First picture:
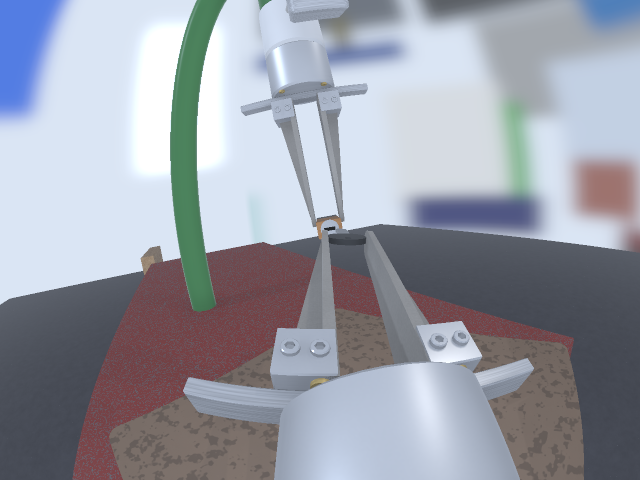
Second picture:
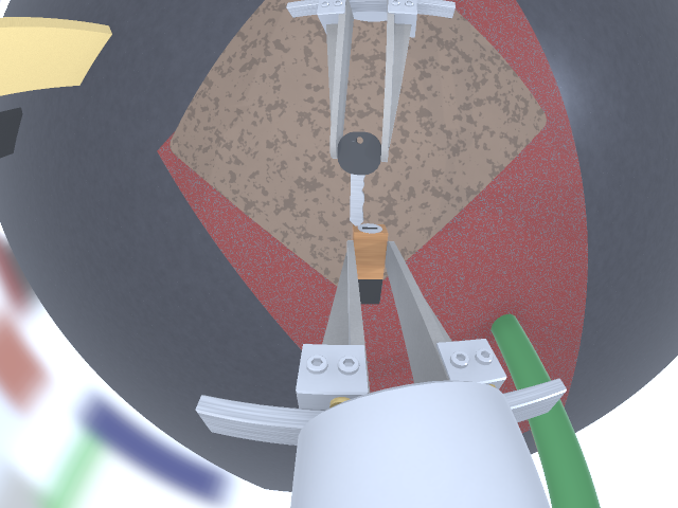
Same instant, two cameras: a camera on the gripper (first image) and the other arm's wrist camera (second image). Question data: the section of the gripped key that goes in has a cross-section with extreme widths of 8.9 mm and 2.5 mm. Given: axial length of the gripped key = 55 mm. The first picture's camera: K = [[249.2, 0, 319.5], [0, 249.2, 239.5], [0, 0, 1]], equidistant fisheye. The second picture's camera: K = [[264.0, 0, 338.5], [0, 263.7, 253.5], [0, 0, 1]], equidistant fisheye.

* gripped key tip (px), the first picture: (339, 230)
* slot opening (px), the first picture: (329, 228)
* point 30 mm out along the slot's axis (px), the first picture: (331, 233)
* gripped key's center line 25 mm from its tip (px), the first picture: (343, 234)
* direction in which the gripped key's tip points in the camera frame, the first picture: [-0.02, -0.17, 0.99]
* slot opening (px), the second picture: (370, 228)
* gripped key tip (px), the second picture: (357, 225)
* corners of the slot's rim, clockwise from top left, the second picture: (362, 227), (377, 227), (377, 229), (362, 228)
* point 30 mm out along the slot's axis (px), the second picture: (373, 179)
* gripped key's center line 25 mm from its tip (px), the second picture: (358, 184)
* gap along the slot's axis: 0.9 mm
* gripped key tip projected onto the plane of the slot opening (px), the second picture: (357, 226)
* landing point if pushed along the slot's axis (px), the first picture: (339, 230)
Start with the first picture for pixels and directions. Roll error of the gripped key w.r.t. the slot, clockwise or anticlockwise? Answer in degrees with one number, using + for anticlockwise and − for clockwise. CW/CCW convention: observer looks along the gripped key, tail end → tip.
-12
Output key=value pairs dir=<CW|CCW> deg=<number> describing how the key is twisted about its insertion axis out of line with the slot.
dir=CW deg=12
